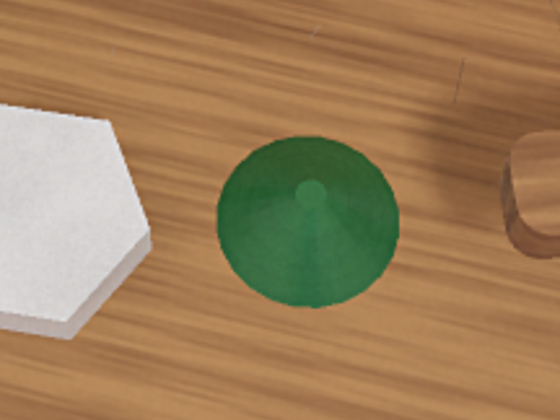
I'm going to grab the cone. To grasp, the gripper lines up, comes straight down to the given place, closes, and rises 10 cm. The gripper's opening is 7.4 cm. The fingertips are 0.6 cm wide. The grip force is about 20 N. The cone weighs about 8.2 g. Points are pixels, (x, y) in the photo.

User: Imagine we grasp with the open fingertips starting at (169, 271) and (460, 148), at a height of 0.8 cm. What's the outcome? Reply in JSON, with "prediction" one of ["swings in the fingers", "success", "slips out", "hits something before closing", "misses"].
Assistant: {"prediction": "slips out"}
